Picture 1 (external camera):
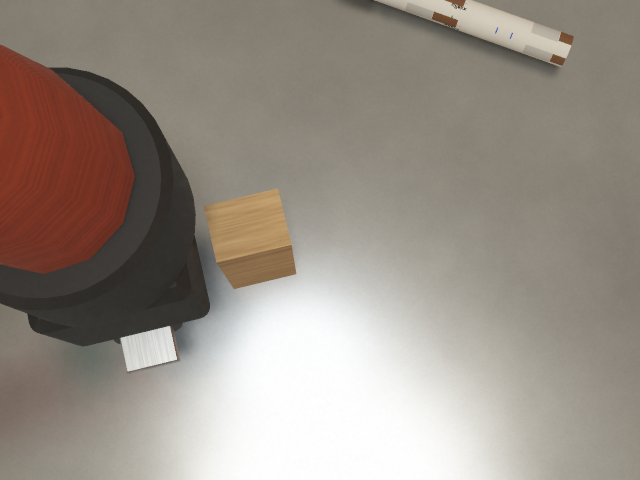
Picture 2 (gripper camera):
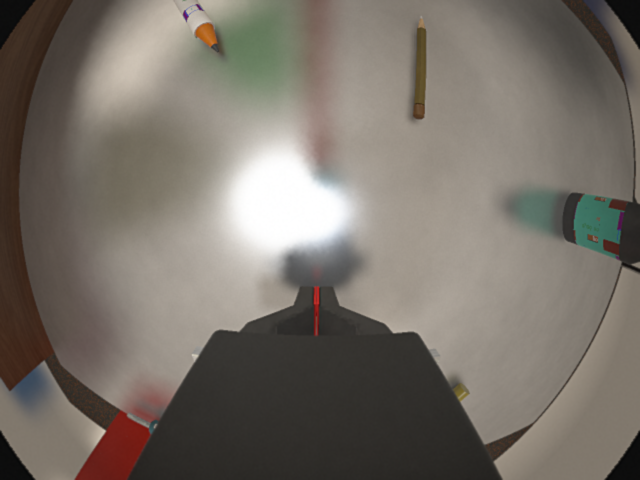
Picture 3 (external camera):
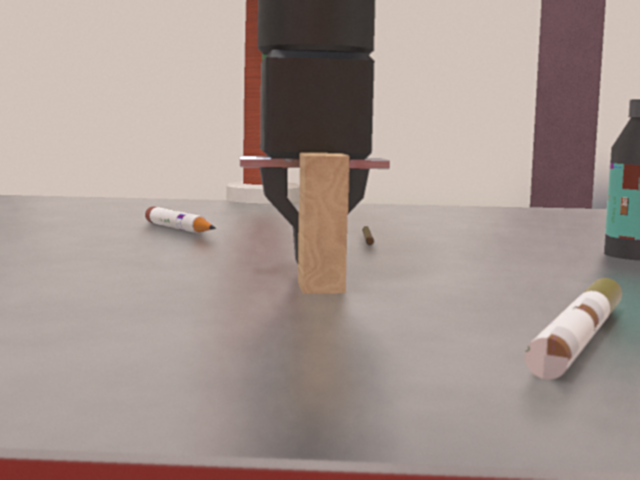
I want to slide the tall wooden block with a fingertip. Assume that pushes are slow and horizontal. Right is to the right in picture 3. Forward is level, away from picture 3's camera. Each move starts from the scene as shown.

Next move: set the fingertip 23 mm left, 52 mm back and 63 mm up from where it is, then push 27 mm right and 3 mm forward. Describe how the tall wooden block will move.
It starts to tip over.

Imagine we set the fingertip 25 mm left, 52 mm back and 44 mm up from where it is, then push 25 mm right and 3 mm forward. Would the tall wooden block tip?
Yes
